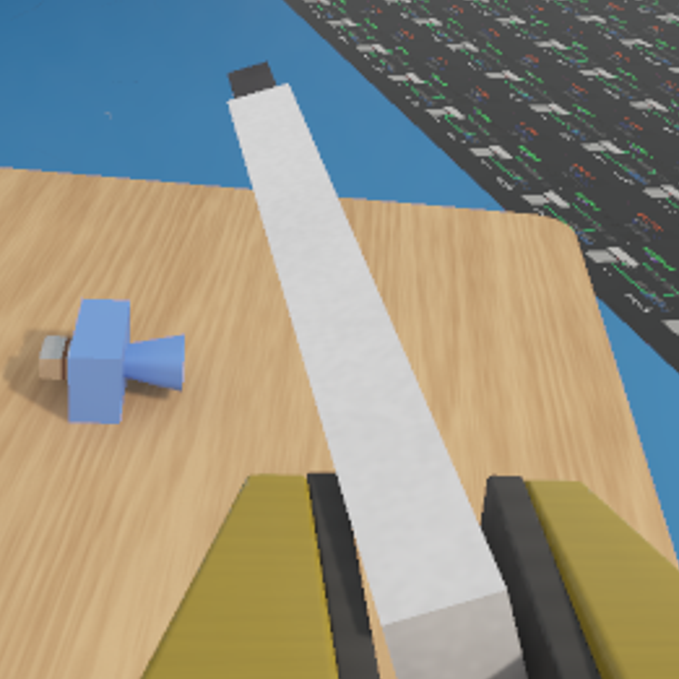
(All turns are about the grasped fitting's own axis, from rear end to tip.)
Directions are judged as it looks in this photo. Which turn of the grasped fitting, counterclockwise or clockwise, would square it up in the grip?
clockwise
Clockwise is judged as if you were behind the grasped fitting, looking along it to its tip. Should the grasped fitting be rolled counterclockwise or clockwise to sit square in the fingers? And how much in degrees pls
18° clockwise
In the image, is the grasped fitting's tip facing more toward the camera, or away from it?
away
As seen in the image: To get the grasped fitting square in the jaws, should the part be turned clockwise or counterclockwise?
clockwise
